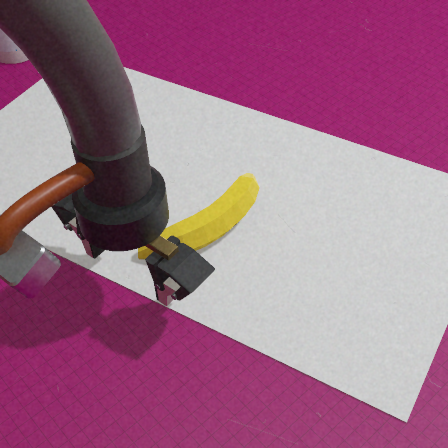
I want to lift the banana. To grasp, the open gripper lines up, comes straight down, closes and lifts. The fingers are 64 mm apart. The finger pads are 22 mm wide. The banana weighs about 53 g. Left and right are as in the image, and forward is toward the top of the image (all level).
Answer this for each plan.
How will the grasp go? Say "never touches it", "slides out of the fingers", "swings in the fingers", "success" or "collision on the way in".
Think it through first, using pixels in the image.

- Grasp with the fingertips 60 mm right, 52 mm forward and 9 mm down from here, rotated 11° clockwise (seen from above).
Open fingertips: (191, 205) and (241, 247)
Their height above the table: 7 mm
Way in: clear.
The fingers overlap it by 18 mm from their tips.
Width at the pads: 30 mm
Once gripped, the pads press on it head-on.
Weight: about 53 g
Center of mass: (211, 218), 5 mm horizontally from the middle of where it's gripped
The pads can hold that.
Answer: success
